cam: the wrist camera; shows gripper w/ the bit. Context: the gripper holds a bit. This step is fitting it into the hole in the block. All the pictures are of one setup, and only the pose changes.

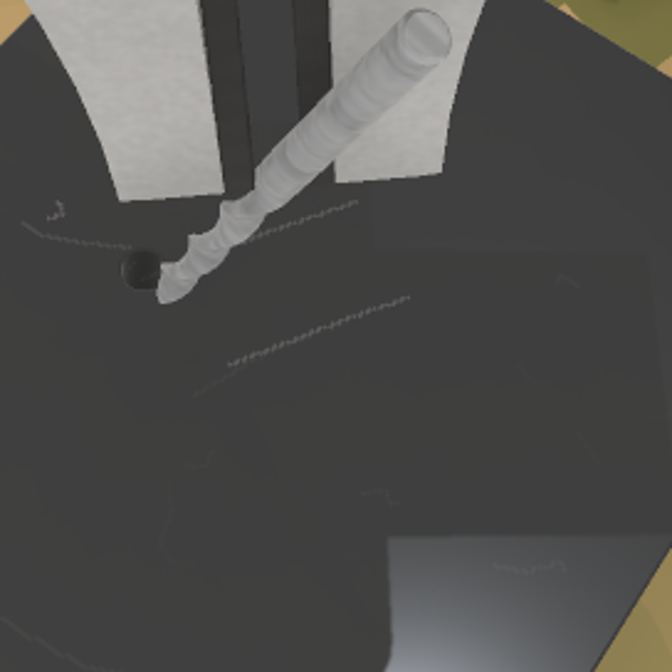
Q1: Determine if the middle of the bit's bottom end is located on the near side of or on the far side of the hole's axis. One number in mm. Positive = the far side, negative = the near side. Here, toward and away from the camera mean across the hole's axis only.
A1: -3.6

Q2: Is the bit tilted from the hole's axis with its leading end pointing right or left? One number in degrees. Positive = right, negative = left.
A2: -13.9
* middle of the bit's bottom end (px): (166, 286)
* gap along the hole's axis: 4.1 mm

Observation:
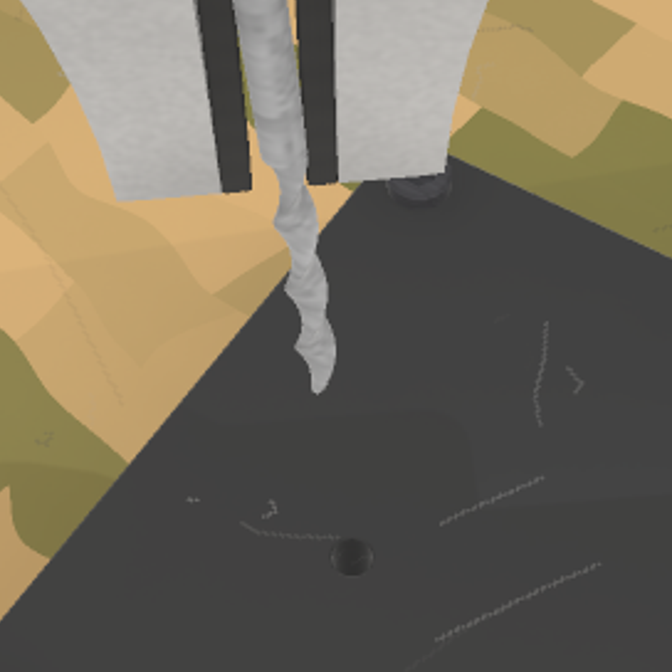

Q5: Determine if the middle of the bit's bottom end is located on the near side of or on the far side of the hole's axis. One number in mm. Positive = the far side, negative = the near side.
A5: 2.7

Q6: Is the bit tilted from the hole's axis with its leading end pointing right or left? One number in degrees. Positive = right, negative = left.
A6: 3.1
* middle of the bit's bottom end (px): (320, 377)
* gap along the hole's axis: 26.3 mm

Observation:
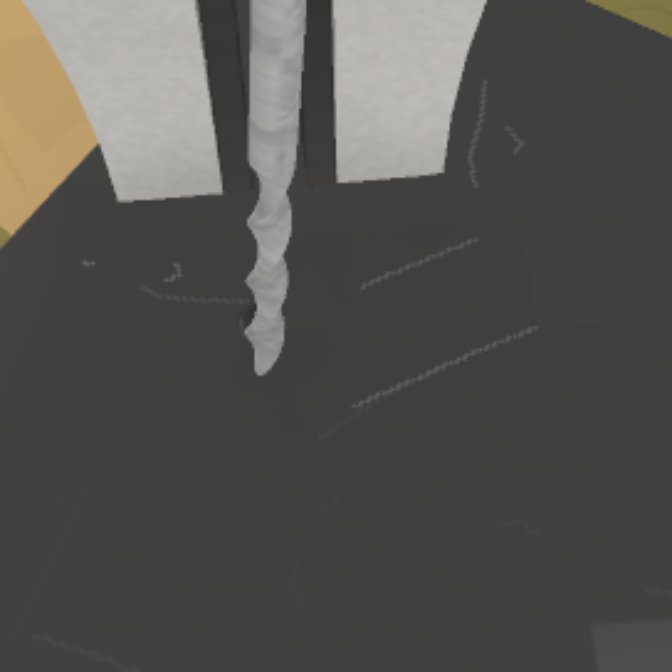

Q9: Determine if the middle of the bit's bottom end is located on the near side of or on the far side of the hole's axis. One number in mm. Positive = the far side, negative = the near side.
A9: -5.6

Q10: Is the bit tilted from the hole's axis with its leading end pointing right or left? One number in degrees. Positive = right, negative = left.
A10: -3.5
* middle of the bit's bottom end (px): (263, 359)
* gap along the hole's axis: 2.9 mm

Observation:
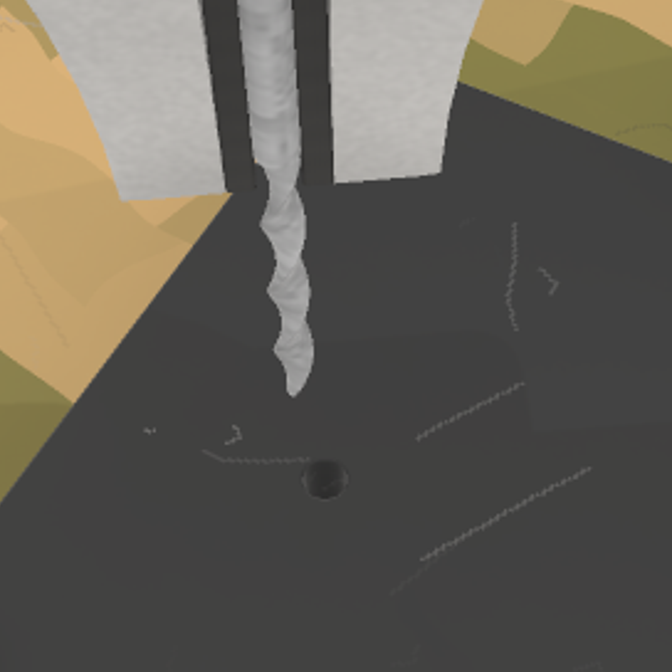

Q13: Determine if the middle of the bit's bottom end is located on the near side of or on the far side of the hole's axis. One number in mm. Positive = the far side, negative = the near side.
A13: 1.4

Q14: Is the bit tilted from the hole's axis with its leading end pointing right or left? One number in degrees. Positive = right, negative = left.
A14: 0.0
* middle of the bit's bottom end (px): (295, 380)
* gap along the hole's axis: 13.5 mm

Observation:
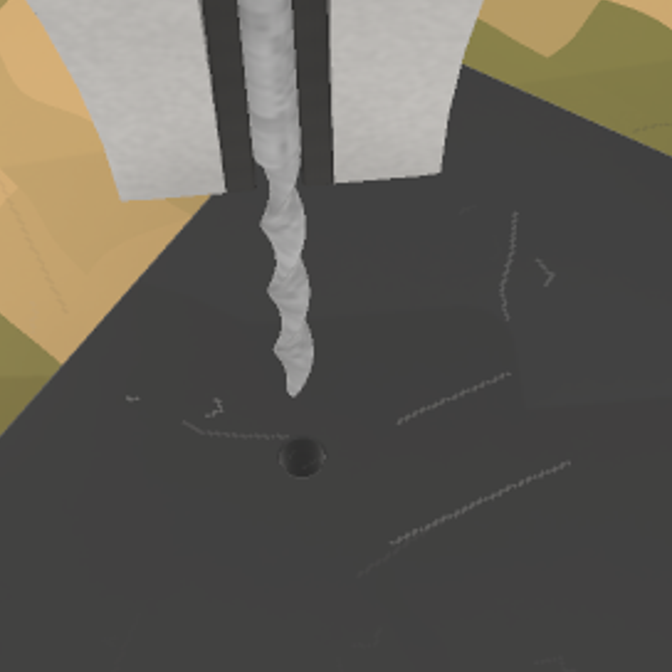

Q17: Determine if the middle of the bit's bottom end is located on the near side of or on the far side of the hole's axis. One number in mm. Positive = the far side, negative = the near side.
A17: 0.0

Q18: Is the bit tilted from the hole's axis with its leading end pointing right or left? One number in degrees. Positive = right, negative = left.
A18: 0.0
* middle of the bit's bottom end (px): (295, 380)
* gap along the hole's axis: 12.0 mm

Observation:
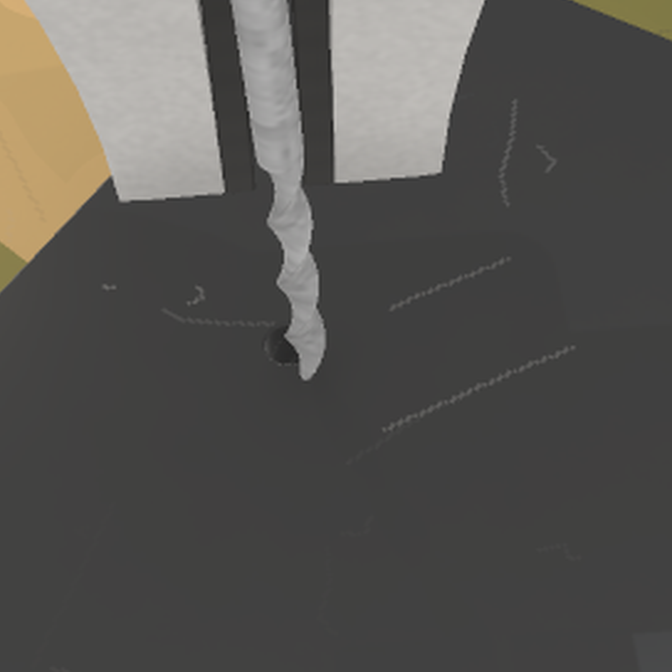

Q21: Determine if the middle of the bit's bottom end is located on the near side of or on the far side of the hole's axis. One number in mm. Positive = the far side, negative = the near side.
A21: -2.3

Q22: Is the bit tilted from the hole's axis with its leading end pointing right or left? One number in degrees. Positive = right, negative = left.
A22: 2.0
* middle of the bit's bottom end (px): (309, 363)
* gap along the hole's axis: 0.3 mm

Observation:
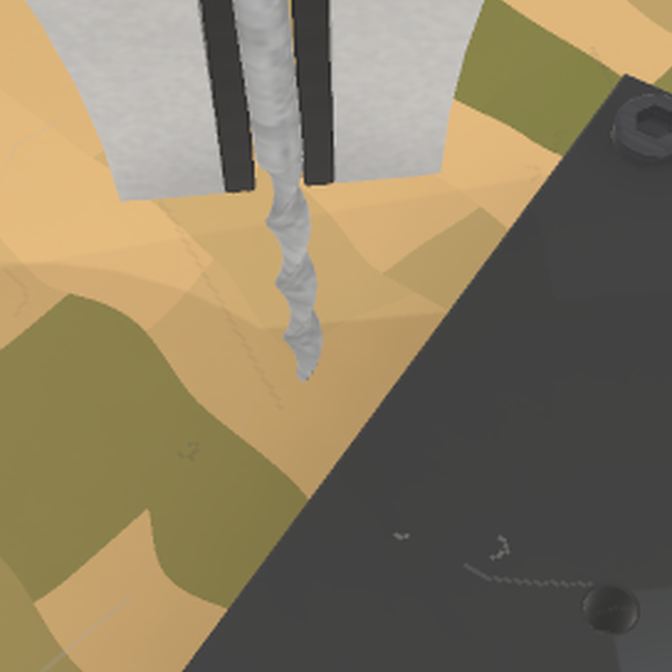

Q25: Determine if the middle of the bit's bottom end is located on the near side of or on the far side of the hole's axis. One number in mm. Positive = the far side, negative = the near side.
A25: 17.2

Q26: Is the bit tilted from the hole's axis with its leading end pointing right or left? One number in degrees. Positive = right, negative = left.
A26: 0.5
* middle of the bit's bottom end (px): (305, 365)
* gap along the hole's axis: 2.5 mm
